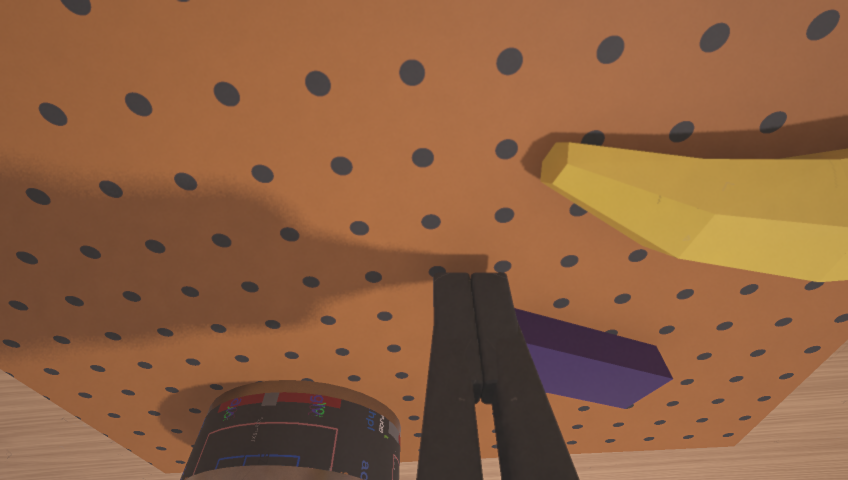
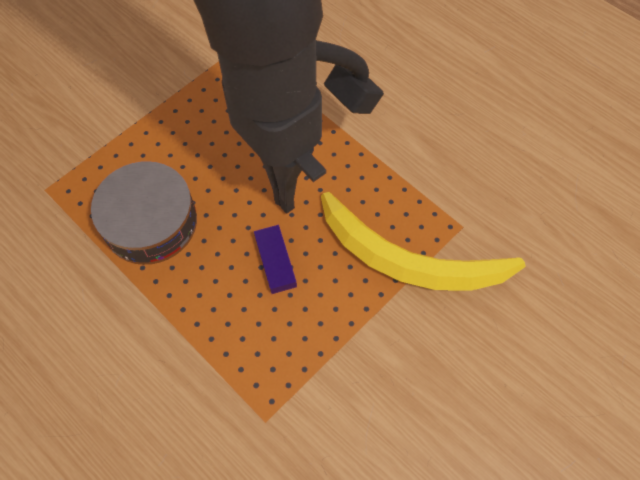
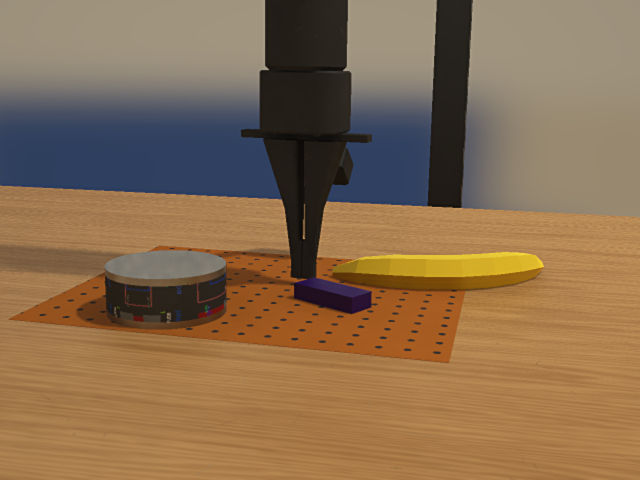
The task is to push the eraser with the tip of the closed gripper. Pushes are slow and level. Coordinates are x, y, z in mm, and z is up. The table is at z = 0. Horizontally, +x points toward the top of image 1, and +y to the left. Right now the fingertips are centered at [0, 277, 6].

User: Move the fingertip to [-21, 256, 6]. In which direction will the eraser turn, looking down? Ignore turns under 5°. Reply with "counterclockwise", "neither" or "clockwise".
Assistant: neither

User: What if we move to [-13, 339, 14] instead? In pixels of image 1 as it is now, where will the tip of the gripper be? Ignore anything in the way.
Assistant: [243, 337]

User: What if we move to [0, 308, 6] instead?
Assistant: [354, 284]
